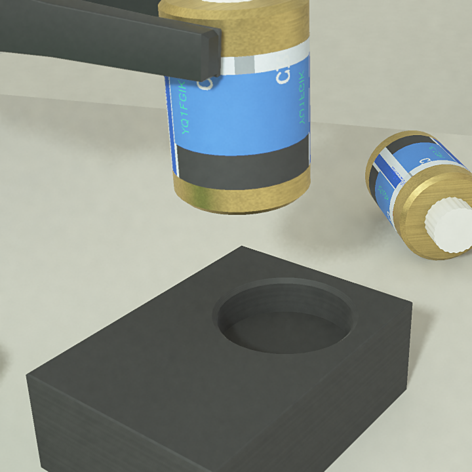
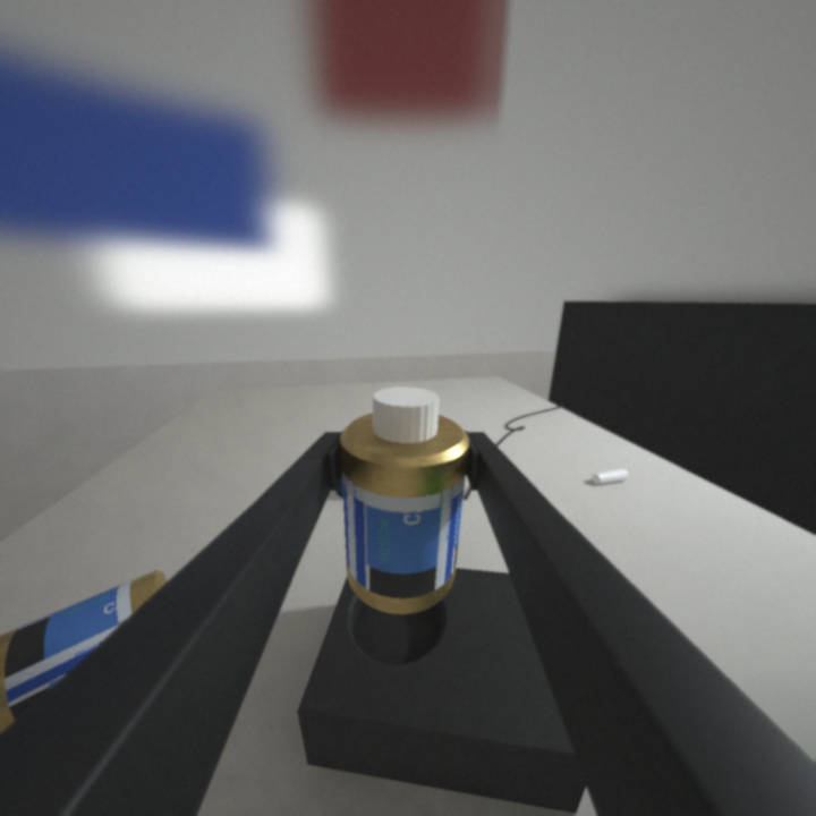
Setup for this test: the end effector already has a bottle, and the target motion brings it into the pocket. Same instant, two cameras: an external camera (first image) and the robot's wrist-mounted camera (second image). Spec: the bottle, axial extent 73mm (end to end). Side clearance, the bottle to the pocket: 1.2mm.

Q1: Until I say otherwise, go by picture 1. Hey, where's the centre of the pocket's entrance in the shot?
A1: [284, 312]
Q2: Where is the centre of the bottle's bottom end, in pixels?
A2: [242, 187]
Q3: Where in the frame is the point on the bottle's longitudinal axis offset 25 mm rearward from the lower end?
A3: [238, 113]
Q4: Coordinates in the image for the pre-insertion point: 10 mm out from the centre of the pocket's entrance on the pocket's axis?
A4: [284, 287]
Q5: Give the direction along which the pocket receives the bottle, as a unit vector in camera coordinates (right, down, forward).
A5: [0.03, 0.90, 0.44]
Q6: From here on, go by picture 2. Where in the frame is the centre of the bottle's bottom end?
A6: [401, 566]
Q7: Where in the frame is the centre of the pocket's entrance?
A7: [397, 611]
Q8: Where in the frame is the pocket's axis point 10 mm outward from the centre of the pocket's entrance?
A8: [397, 596]
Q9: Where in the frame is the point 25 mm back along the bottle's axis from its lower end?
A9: [402, 515]
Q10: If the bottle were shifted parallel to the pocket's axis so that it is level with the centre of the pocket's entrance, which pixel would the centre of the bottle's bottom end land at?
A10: [401, 640]
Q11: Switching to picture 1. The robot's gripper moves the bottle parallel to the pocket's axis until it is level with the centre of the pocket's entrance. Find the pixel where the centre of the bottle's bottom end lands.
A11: [245, 306]
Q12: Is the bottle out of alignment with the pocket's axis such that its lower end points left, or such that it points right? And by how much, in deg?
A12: 1 degree right
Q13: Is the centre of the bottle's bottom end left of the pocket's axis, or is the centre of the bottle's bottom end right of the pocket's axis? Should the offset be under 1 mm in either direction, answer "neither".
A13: left
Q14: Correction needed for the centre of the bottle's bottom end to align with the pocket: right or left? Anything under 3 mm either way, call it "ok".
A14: right
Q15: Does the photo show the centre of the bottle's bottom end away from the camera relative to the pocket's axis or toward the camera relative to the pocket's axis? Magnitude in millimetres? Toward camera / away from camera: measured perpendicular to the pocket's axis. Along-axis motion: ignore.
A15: 4.9 mm away
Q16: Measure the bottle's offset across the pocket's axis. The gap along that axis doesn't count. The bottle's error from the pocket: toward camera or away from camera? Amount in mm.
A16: Away from camera, 4.9 mm.
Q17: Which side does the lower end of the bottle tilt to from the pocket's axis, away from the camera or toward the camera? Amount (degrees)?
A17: 1 degree away
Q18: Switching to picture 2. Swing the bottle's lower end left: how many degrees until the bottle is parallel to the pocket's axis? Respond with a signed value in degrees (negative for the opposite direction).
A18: -2
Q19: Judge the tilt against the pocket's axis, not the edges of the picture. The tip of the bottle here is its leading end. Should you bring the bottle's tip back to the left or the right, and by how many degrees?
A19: The right, 2°
